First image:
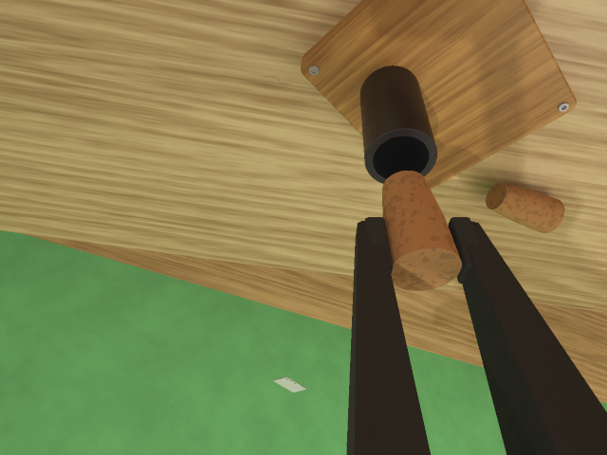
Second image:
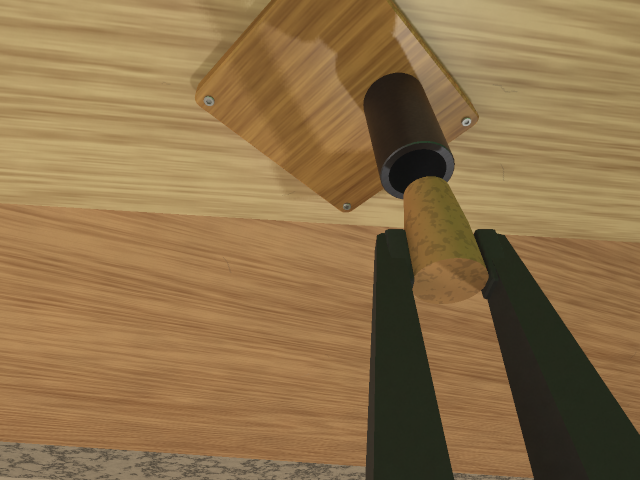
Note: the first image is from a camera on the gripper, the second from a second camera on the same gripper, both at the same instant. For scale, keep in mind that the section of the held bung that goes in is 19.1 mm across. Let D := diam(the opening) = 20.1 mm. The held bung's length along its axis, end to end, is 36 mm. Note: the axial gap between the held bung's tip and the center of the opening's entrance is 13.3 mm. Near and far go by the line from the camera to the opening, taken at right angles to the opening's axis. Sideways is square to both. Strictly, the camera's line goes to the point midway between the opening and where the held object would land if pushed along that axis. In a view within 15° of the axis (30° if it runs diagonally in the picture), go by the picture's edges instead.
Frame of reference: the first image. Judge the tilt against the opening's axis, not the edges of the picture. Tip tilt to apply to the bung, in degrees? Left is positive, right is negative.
-3°

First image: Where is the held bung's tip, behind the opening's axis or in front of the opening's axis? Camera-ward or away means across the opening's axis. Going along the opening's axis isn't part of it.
Behind

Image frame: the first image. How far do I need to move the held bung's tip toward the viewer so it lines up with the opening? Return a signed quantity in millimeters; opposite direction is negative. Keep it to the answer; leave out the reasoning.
+2

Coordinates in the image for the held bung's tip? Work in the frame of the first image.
(403, 187)

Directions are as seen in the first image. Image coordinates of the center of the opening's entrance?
(400, 159)

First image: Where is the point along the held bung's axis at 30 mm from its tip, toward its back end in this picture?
(421, 255)

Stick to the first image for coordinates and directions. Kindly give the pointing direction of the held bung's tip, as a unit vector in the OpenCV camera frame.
[0.00, -0.73, 0.68]

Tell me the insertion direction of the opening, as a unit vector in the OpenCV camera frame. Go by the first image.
[0.06, -0.73, 0.69]

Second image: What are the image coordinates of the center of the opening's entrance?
(417, 173)

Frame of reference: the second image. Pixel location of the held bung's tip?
(426, 194)

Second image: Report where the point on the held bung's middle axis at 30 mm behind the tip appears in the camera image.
(444, 265)

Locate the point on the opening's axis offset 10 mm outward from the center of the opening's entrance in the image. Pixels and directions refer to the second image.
(423, 192)

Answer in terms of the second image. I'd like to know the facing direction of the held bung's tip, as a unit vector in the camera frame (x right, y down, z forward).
[0.00, -0.73, 0.68]

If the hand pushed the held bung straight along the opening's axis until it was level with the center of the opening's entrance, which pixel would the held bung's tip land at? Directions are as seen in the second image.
(418, 168)

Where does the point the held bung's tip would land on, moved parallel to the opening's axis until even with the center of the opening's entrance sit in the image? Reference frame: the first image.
(399, 163)
